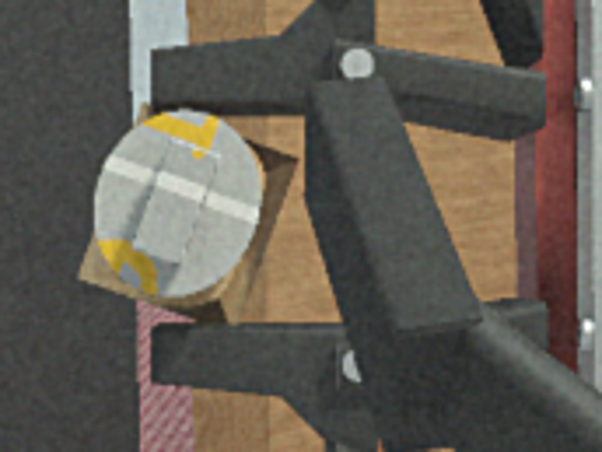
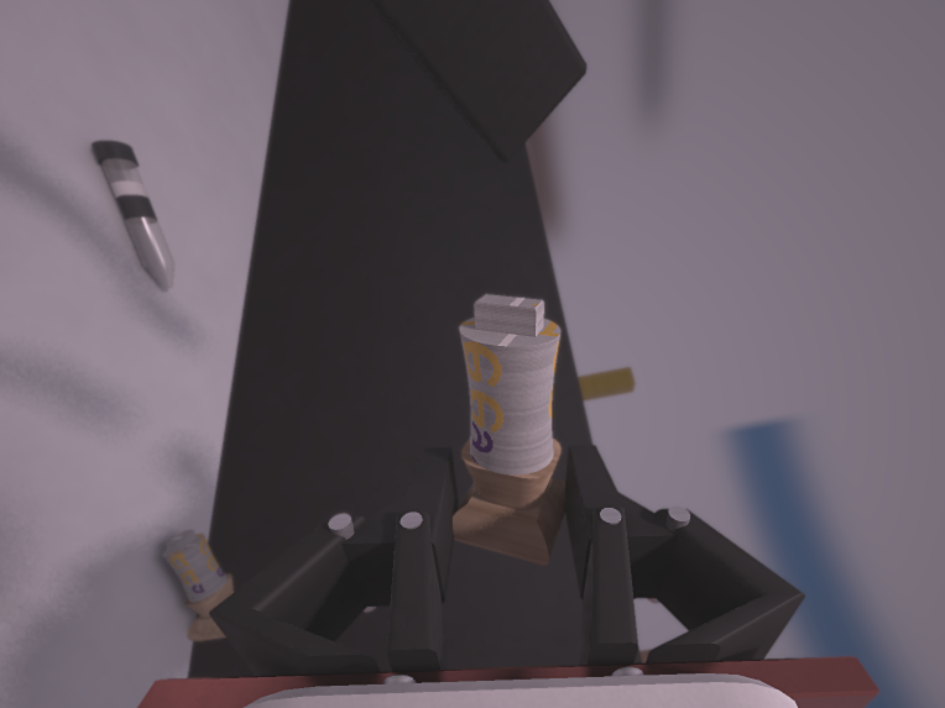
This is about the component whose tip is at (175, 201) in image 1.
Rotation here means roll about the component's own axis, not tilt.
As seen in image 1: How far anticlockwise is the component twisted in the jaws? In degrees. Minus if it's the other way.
-20
